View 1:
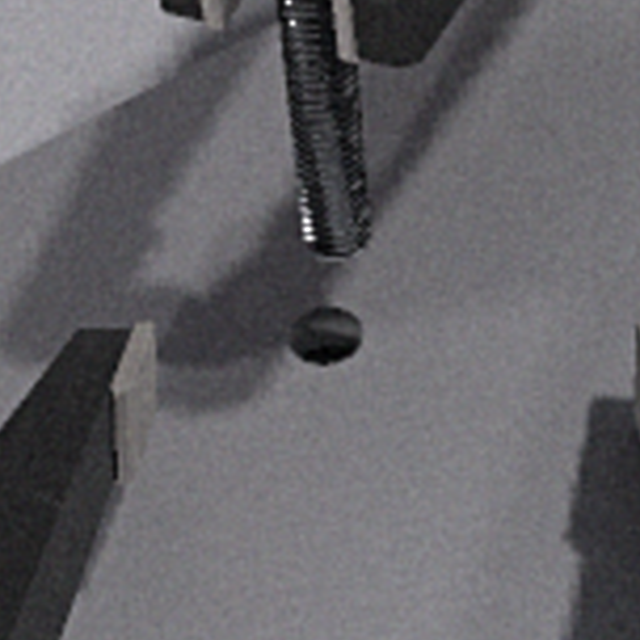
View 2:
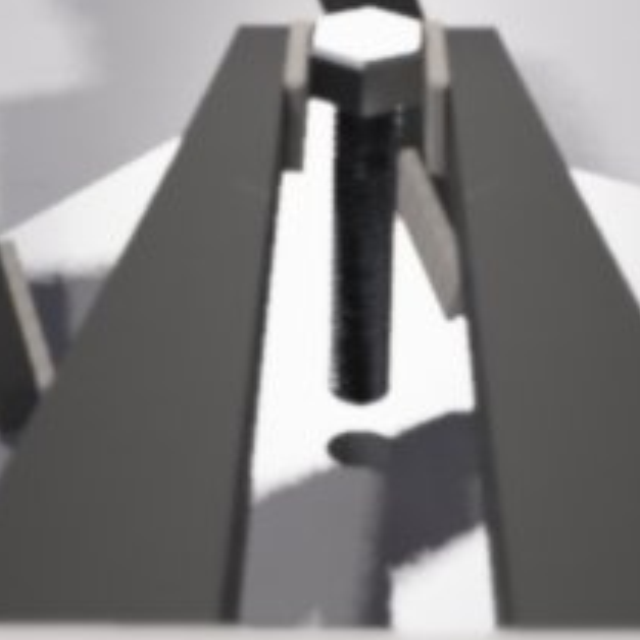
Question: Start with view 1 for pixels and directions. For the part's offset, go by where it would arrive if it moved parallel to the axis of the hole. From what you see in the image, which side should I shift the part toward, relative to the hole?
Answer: The left
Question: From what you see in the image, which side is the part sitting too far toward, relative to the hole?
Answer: The right
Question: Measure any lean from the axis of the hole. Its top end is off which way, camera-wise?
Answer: Away from the camera.
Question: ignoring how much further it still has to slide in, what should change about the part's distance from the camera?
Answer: make it closer
